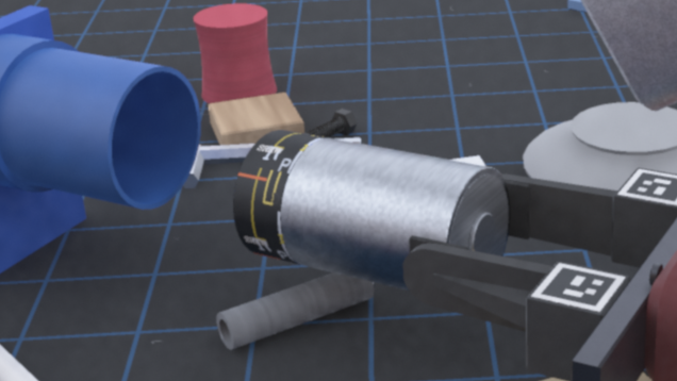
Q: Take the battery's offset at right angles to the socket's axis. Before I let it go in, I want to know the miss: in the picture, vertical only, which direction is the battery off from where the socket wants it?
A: Down
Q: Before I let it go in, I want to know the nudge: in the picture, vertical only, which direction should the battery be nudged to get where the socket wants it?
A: Up
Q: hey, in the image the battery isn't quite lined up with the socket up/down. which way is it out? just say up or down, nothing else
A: down
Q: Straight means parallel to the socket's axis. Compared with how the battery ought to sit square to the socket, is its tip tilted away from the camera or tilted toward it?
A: Away from the camera
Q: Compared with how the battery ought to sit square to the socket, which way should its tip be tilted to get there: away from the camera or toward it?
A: Toward it
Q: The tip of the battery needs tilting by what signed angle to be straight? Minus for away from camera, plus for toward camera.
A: +3°
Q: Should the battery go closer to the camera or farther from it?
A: Closer
